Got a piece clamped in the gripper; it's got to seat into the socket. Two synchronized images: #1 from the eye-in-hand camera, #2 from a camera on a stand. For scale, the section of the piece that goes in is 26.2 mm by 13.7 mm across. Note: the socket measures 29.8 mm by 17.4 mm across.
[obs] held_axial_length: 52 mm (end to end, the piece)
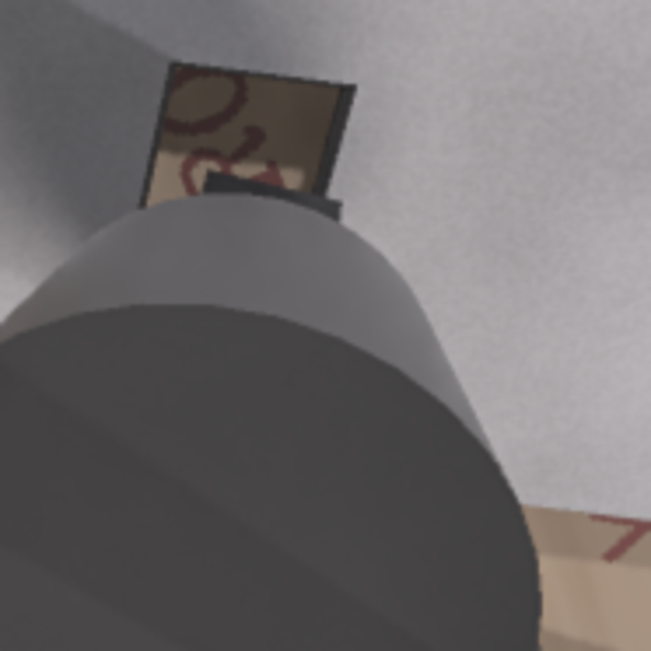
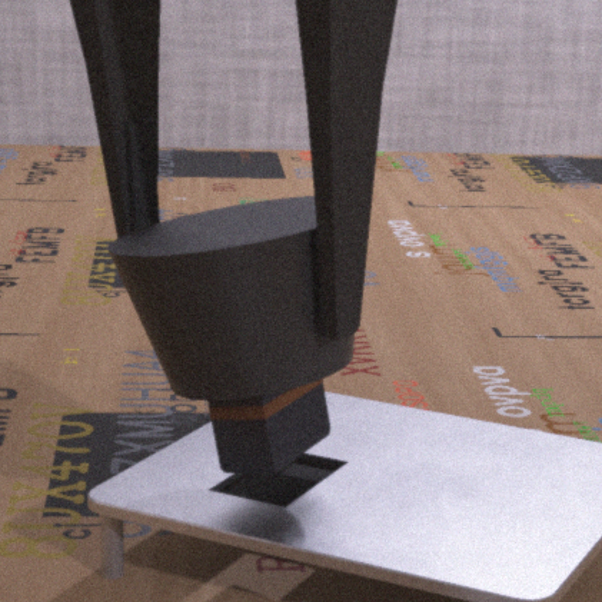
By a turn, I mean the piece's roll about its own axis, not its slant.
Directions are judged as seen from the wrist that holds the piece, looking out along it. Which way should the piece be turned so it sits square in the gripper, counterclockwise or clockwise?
Clockwise
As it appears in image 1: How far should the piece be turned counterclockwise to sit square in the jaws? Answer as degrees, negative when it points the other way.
-13
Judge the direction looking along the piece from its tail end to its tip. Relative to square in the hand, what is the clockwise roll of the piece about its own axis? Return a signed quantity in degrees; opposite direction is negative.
-13
